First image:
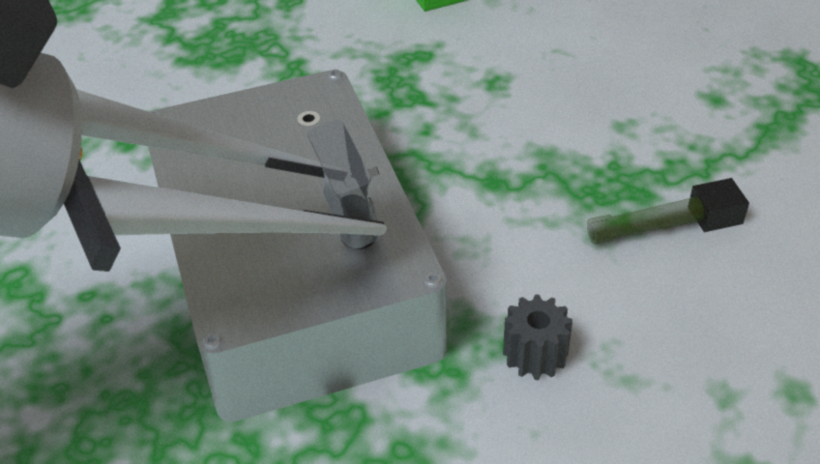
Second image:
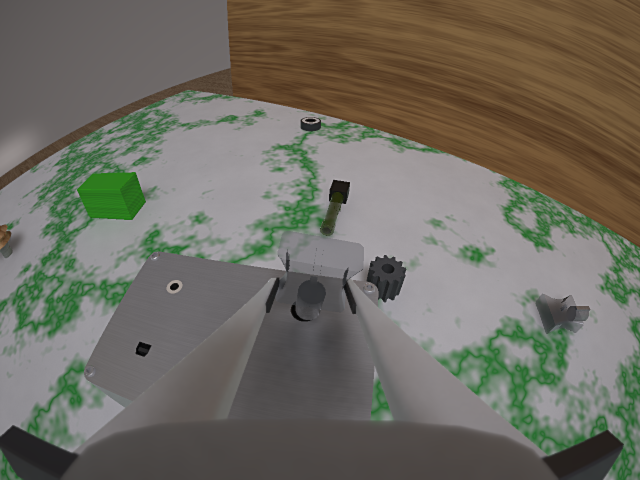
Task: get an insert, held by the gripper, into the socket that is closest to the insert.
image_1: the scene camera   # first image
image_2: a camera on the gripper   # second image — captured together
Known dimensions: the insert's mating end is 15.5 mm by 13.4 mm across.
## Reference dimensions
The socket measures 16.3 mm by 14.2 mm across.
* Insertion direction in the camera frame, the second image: [-0.04, 0.71, 0.70]
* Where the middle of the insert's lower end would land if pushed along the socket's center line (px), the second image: (307, 311)
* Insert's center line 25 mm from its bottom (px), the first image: (348, 198)
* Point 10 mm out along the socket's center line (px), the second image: (304, 298)
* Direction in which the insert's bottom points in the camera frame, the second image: [-0.15, 0.61, 0.78]
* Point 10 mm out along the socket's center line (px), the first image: (357, 218)

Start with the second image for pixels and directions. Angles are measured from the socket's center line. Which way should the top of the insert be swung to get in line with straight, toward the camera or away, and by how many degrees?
Away from the camera, 8°

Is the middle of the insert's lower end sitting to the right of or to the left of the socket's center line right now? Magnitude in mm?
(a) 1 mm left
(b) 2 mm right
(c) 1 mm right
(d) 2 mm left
b
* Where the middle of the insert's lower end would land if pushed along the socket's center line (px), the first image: (358, 239)
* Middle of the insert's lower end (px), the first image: (357, 235)
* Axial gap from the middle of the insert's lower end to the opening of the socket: 3 mm
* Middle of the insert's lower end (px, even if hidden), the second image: (307, 309)
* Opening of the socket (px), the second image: (304, 309)
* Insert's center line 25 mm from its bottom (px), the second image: (313, 285)

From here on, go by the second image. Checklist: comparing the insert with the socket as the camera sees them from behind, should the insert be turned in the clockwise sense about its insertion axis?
Yes

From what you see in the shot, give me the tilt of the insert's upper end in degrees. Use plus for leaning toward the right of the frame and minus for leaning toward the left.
6°
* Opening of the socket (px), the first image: (359, 235)

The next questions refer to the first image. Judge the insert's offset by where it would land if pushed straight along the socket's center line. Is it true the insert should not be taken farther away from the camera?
No
